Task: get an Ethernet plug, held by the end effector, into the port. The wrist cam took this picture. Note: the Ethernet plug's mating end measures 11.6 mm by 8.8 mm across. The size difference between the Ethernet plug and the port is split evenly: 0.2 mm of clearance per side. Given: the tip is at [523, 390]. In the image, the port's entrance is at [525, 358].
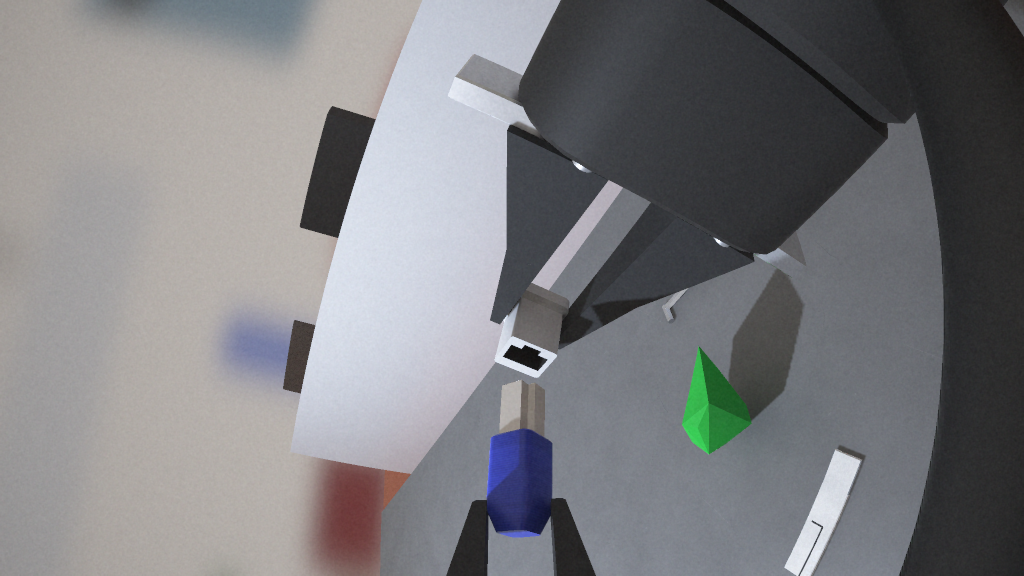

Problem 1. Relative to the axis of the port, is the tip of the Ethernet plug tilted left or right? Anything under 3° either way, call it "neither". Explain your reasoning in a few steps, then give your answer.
Tip at [523, 390]
30 mm back along its center line: [519, 493]
If it were straight, that would be at [503, 487]
The difference has a component of 17.4 px right
At about 4.0 px/mm, that's 17.4 / 4.0 = 4.4 mm
Its tail end leans asin(4.4 / 30) = 8° that way, so its tip points left
=> left

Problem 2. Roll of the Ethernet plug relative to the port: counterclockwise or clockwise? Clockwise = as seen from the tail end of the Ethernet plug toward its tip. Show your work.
Across its tip, its midline runs from [510, 393] to [536, 386]
Matched to the port, that would run from [517, 396] to [530, 383]
So it's rolled about 32° clockwise
=> clockwise

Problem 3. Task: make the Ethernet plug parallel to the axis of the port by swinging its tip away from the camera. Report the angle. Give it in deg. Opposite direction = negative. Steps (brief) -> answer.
If it were straight, the Ethernet plug would be seen about 56° from end-on
It's seen about 63° from end-on
Its tail end leans 63 - 56 = 7° farther from the camera, so its tip points closer to the camera
=> 7

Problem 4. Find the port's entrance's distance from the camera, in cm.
14.5 cm

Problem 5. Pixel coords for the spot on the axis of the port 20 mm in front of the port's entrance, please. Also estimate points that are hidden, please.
[513, 414]

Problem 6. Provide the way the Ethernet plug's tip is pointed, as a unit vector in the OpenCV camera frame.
[0.04, -0.77, 0.63]

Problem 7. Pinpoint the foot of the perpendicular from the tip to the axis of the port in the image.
[518, 391]

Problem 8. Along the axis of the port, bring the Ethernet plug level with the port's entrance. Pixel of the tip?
[530, 357]
